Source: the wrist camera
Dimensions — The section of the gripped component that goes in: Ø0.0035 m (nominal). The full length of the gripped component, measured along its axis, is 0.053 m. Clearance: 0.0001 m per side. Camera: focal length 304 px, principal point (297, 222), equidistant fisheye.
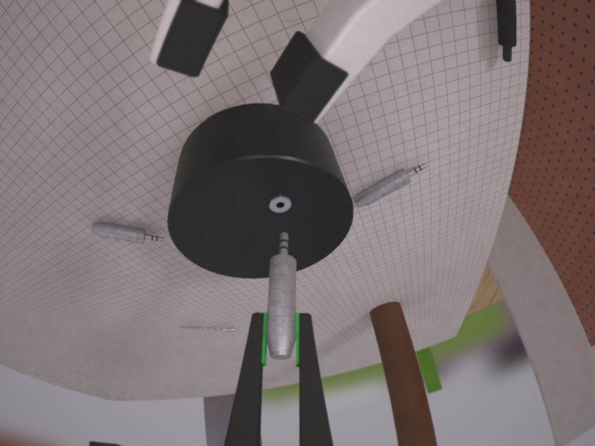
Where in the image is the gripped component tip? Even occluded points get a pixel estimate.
(284, 233)
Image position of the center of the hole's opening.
(280, 205)
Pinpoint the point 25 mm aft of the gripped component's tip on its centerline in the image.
(282, 285)
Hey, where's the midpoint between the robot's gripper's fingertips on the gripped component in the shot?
(281, 315)
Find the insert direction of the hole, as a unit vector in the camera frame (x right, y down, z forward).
[-0.14, -0.76, 0.63]
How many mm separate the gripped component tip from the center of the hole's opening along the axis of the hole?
10.9 mm
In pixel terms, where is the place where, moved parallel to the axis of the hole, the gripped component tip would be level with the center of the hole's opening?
(281, 214)
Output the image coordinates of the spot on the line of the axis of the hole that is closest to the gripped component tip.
(283, 224)
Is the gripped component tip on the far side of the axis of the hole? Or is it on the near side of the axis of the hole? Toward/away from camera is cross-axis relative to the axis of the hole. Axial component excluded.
far side
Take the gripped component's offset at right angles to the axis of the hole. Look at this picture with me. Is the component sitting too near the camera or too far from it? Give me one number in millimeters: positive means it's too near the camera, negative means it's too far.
-6.5 mm
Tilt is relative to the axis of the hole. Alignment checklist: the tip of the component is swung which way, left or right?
right
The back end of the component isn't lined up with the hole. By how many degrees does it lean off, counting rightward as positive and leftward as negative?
-8°
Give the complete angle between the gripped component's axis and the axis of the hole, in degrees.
8
